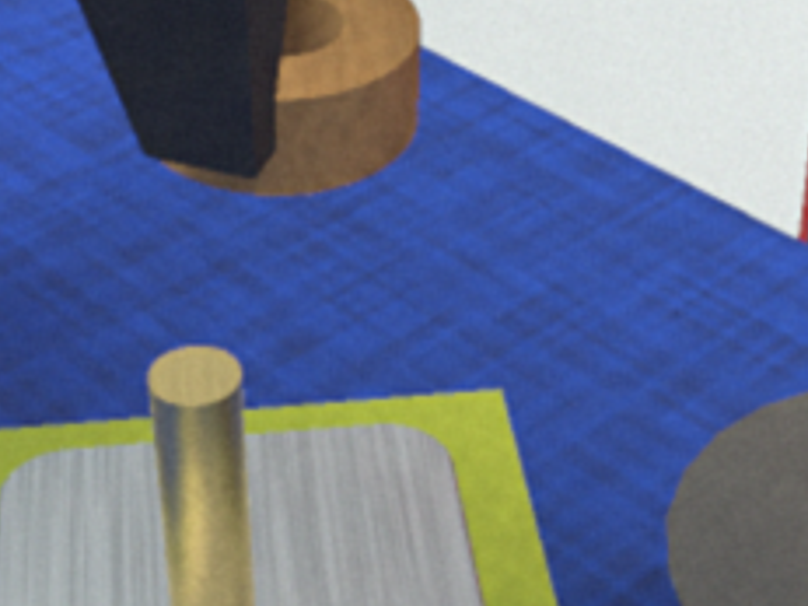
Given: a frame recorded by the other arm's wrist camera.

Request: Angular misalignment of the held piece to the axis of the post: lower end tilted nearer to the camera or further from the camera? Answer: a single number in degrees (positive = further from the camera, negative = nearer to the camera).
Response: +1
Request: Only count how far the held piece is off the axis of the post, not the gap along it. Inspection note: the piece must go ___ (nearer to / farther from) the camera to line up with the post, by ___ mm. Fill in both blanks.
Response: Farther from, 12.8 mm
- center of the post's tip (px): [194, 375]
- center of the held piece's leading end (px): [277, 117]
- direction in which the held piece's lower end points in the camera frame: [0.00, 0.82, 0.57]
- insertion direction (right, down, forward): [0.04, 0.83, 0.56]
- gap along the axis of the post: 41.1 mm
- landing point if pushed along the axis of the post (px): [293, 445]
